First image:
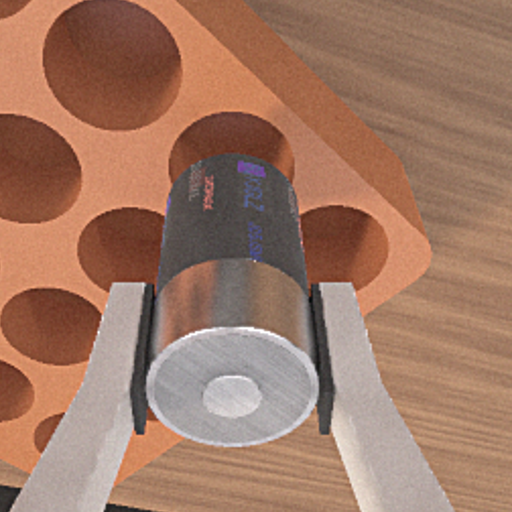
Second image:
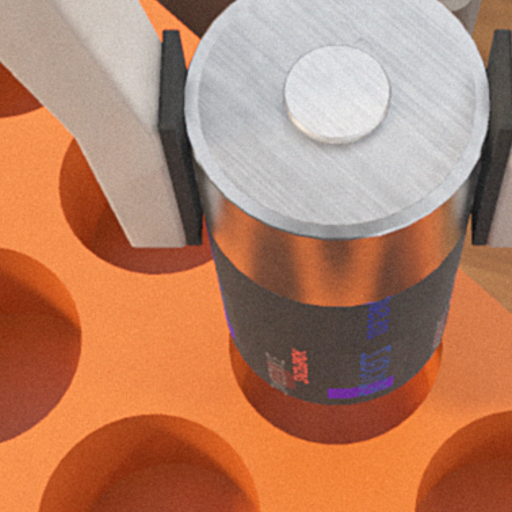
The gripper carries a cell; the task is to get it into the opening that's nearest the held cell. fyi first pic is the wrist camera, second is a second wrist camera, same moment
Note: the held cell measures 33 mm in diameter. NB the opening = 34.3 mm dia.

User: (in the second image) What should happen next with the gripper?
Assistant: It's lined up and straight, so push it straight in.
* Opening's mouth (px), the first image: (231, 169)
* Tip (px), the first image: (232, 211)
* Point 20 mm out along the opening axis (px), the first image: (231, 211)
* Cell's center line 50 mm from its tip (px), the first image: (232, 351)
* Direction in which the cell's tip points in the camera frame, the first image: [0.00, -0.65, 0.76]
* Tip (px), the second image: (336, 298)
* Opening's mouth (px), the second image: (335, 341)
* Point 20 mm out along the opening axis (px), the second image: (335, 296)
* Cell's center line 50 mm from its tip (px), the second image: (336, 143)
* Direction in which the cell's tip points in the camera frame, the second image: [0.00, 0.35, 0.94]
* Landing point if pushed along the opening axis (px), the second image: (336, 342)
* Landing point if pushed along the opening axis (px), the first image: (232, 170)
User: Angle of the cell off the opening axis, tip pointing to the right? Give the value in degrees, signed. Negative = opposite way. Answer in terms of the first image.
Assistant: 0
